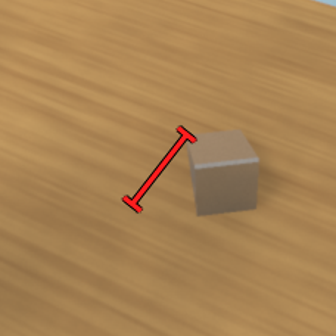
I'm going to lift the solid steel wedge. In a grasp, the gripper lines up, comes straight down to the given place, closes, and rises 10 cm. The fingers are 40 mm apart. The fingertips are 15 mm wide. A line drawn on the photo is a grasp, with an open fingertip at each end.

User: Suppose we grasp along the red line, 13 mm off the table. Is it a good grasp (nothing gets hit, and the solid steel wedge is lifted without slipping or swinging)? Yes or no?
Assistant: No
